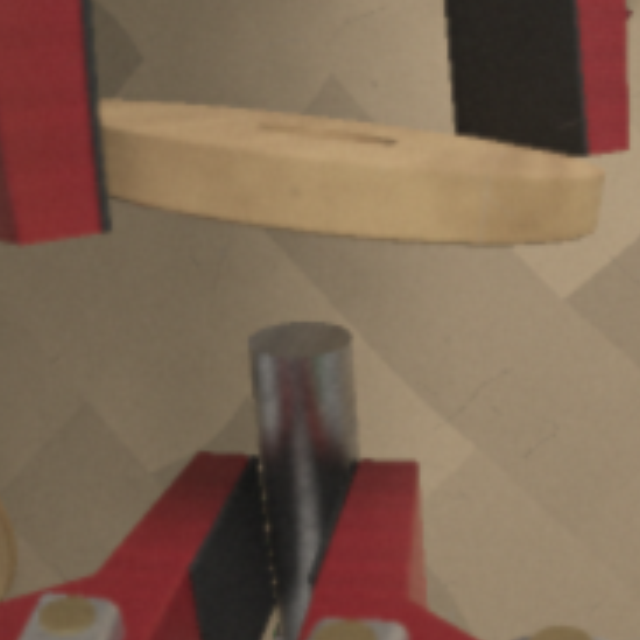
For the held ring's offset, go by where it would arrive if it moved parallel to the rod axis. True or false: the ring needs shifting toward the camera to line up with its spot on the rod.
False

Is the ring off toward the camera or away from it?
toward

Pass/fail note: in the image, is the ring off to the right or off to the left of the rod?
Off to the right

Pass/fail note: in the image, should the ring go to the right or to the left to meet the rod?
To the left

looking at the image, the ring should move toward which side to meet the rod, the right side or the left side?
the left side

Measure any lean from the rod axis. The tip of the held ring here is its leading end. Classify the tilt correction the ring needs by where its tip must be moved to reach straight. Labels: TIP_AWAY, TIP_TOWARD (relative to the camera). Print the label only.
TIP_AWAY

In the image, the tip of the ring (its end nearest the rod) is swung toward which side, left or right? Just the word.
left

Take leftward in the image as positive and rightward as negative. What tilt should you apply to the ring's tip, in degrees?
-9°
